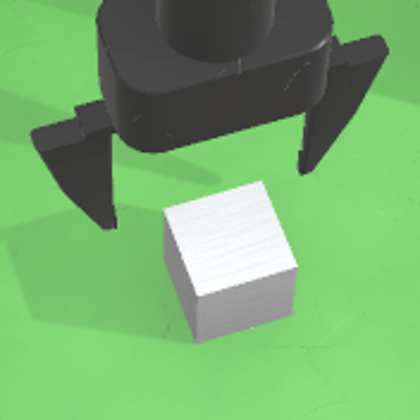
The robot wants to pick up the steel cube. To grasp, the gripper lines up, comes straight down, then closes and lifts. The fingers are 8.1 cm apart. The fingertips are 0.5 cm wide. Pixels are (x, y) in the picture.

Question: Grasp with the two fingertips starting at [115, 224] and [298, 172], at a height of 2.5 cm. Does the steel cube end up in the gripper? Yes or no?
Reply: No
